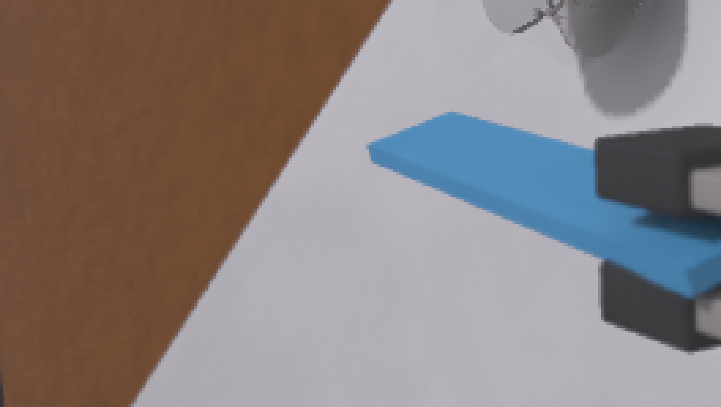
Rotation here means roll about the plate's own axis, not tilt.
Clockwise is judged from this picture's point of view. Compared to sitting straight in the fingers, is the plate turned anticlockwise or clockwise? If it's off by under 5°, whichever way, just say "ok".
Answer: anticlockwise
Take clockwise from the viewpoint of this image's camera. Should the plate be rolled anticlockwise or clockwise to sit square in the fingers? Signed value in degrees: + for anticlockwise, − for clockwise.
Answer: -16
